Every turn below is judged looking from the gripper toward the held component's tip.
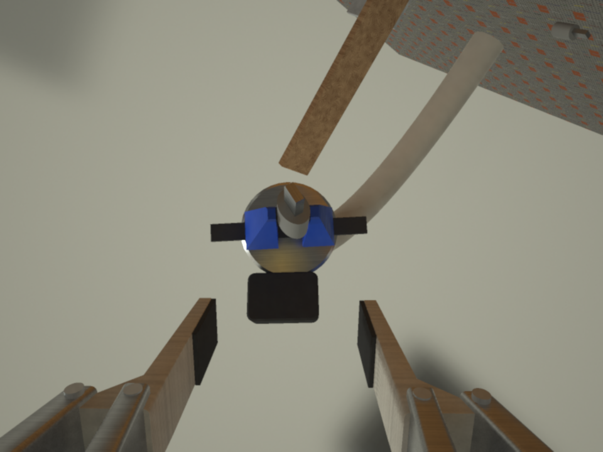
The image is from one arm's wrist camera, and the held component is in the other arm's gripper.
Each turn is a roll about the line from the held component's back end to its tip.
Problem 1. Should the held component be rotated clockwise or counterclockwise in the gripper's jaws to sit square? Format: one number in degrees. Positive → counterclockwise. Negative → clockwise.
28
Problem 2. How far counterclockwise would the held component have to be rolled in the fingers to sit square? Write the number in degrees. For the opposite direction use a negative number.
28
